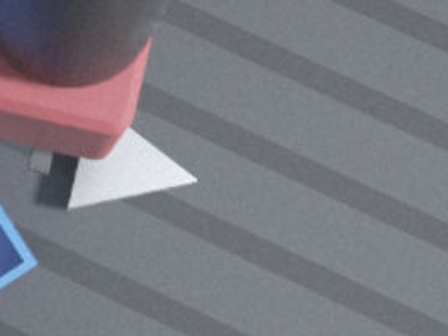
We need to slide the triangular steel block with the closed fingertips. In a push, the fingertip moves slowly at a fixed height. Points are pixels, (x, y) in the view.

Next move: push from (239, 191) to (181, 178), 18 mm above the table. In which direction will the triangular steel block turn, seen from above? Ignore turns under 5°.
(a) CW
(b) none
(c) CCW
b
